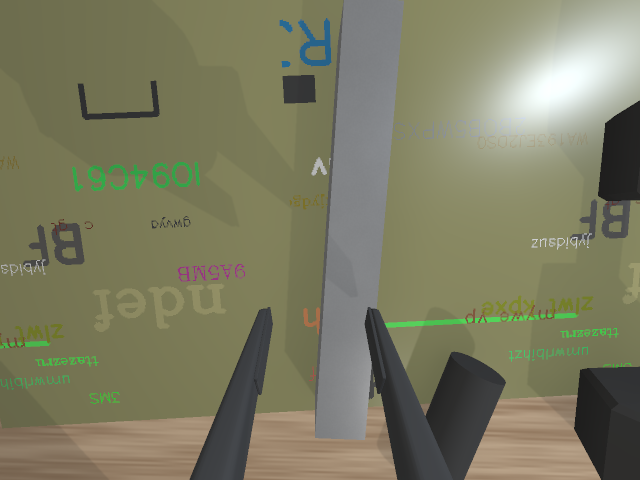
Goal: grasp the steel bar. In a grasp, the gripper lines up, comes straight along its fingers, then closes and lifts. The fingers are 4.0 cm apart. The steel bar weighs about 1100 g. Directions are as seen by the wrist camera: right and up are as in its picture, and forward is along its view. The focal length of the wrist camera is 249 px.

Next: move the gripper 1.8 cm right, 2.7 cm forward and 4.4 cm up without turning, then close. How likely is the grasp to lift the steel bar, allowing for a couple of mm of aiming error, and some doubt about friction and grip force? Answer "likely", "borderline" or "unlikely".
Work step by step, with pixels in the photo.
Open fingertips: (316, 217) and (390, 218)
Their height above the table: 0.9 cm
Way in: clear.
The fingers overlap it by 2.6 cm from their tips.
Width at the pads: 2.5 cm
Once gripped, the pads press on it head-on.
Weight: about 1100 g
Center of mass: (351, 235)
The pads can hold that.
Answer: likely

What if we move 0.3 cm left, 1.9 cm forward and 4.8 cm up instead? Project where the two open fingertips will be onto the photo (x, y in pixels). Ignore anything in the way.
(272, 207) and (352, 208)

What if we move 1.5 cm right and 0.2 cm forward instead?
(307, 314) and (399, 314)
